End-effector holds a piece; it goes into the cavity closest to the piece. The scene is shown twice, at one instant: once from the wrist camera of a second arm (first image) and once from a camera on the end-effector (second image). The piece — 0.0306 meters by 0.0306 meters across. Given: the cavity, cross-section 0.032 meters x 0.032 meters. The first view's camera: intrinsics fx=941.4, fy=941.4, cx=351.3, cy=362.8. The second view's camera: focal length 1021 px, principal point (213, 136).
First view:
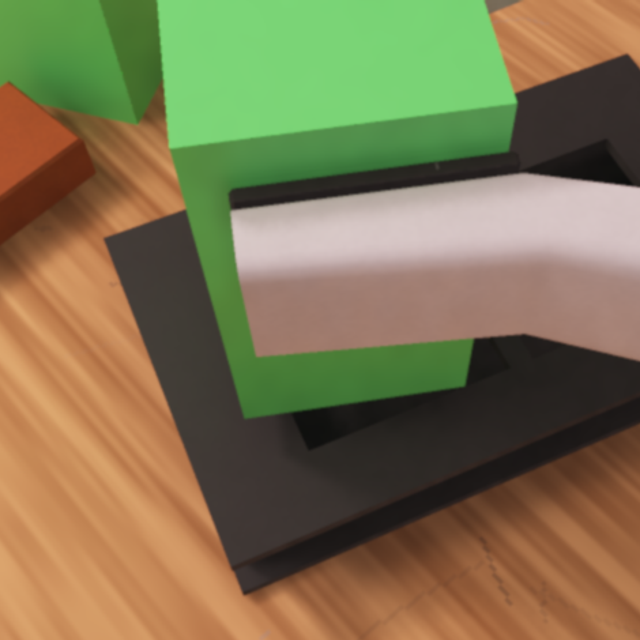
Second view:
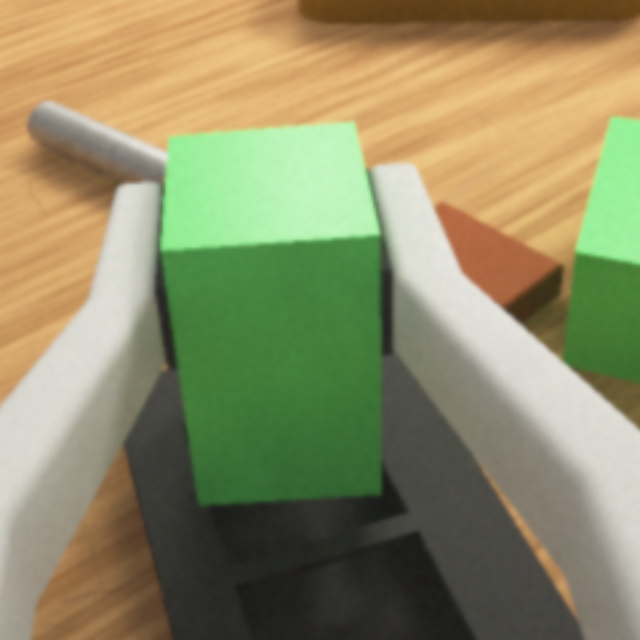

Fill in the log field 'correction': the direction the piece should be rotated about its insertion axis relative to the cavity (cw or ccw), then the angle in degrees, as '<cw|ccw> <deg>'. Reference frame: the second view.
ccw 15
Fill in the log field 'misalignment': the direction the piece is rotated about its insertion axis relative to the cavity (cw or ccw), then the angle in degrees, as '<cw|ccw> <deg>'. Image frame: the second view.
cw 15
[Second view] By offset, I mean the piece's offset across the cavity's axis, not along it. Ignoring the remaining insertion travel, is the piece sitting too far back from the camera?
Yes.
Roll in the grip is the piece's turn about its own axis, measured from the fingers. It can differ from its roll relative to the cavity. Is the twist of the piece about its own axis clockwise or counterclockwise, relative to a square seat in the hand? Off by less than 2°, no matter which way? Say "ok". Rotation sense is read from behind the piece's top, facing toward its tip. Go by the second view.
ok
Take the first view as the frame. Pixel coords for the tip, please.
(339, 309)
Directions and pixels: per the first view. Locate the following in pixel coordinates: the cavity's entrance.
(365, 321)
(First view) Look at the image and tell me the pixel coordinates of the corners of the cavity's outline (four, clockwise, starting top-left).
(229, 277), (415, 209), (510, 368), (308, 451)
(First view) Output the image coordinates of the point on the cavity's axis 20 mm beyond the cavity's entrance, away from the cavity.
(364, 242)
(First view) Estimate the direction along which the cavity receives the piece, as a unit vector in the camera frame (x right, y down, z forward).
[0.02, 0.48, 0.88]
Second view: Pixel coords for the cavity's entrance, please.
(289, 466)
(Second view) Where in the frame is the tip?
(284, 429)
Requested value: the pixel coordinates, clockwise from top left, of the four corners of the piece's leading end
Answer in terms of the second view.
(200, 373), (359, 363), (381, 494), (198, 505)
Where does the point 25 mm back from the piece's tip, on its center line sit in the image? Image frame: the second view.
(276, 324)
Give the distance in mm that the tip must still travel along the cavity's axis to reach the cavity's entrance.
5.2 mm
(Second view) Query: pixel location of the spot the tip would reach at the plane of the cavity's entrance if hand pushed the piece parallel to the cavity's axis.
(285, 449)
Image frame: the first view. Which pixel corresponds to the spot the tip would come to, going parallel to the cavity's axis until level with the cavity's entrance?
(340, 327)
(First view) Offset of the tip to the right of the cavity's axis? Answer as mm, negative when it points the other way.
-3.9
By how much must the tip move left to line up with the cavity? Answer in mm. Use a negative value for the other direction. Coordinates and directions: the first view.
-3.9
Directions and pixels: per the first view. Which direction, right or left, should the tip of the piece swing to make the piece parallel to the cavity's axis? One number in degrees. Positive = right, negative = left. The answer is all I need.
0
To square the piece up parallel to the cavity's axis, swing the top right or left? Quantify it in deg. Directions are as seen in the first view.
0°
